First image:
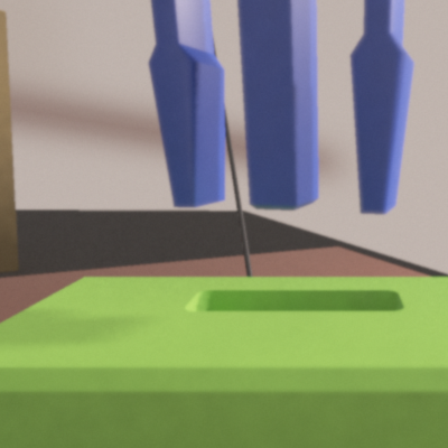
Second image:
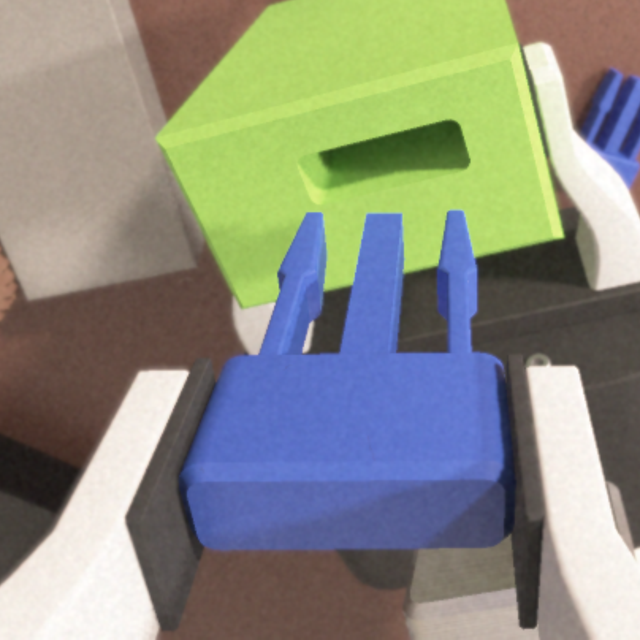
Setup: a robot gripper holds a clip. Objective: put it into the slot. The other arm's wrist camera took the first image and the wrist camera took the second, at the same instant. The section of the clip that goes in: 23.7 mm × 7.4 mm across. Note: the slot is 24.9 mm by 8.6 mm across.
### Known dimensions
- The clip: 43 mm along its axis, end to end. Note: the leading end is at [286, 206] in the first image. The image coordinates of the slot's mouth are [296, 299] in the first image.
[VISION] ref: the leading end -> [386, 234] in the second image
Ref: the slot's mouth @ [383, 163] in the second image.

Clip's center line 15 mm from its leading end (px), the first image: [280, 35]
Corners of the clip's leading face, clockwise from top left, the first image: [171, 207], [207, 199], [396, 205], [385, 214]
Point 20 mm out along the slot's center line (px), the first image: [291, 116]
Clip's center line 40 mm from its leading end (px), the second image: [352, 485]
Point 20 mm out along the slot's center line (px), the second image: [371, 237]
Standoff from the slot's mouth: 11 mm
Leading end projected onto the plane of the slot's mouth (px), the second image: [391, 193]
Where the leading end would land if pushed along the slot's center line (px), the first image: [289, 313]
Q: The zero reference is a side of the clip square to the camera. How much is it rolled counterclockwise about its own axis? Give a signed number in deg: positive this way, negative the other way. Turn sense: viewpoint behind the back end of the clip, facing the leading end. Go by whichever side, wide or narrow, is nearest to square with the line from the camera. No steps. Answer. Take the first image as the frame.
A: -20
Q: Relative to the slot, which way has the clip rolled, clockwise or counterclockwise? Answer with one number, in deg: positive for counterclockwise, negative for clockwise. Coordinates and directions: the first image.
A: -14
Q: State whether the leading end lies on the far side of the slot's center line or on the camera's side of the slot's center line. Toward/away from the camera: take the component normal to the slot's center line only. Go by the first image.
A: Camera's side
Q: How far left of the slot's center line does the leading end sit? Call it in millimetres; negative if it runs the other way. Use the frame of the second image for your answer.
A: -2
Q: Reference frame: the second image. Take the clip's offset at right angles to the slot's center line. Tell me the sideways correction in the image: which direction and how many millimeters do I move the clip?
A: Left, 2 mm
